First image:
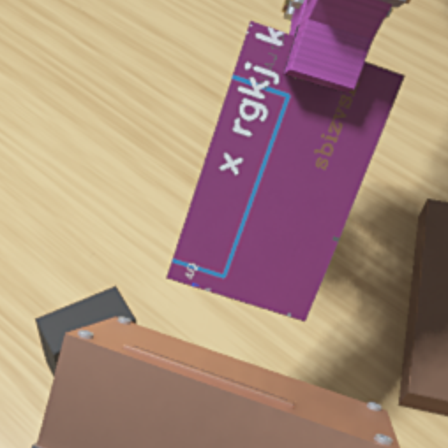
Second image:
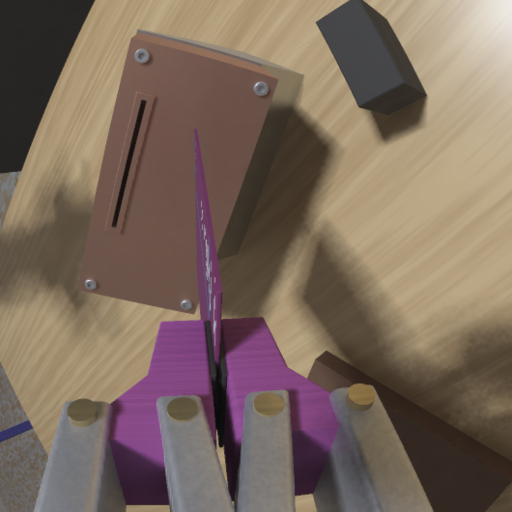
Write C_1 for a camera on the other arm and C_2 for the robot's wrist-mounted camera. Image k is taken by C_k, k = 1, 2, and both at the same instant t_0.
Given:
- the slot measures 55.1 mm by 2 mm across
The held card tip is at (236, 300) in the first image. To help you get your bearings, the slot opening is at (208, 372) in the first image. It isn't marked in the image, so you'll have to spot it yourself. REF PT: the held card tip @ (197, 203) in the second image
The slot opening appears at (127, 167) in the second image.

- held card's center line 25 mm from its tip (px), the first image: (260, 233)
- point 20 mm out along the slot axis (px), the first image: (227, 315)
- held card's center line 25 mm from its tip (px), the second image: (200, 239)
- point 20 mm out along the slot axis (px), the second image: (122, 186)
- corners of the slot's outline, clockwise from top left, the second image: (141, 100), (146, 101), (116, 227), (111, 226)
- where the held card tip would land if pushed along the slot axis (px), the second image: (194, 179)
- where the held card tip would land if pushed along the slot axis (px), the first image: (216, 358)
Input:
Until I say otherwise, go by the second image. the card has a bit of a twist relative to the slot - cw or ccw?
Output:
ccw
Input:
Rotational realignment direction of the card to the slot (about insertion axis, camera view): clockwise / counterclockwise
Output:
clockwise
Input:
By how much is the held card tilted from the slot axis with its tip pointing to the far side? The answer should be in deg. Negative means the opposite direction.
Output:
-1
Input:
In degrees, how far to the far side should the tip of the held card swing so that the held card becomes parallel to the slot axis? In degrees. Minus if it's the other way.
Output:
1
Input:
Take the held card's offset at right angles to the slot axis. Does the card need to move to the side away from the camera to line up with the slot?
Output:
No
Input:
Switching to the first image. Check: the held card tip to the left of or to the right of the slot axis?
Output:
right
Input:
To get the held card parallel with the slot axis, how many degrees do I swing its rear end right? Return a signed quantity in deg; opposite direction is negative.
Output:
-1
